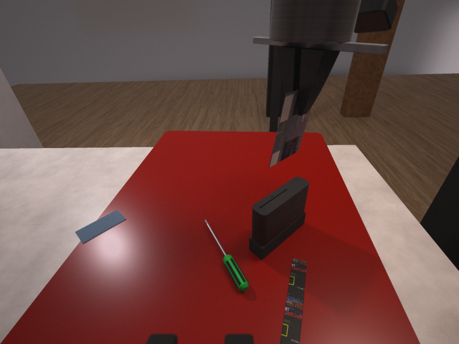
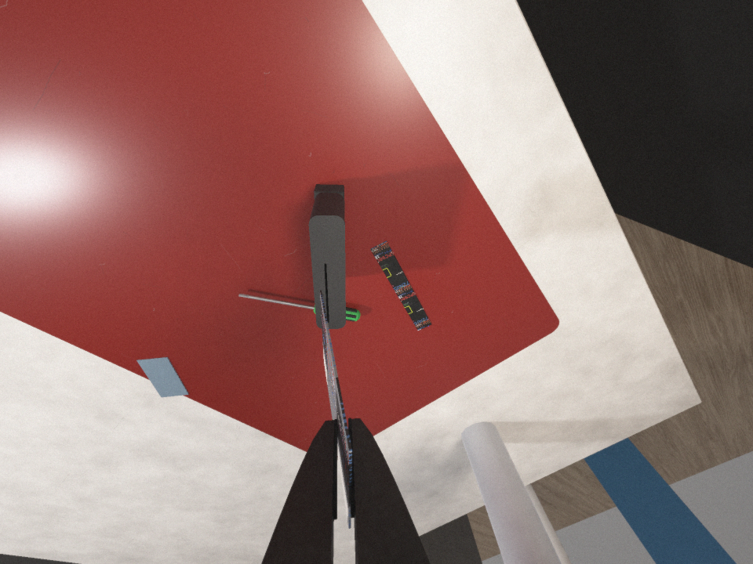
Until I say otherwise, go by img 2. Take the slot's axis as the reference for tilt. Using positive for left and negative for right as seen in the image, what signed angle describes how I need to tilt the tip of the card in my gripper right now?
-9°

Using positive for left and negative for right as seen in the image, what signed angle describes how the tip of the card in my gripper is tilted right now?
9°

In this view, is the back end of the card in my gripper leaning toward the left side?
No

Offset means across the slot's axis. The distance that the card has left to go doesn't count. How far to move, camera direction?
13.1 mm away from the camera.

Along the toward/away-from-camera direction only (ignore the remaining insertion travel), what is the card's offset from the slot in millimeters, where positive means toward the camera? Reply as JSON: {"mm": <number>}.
{"mm": 13.1}

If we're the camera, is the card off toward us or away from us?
toward us

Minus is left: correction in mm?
1.1 mm

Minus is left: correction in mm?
1.1 mm
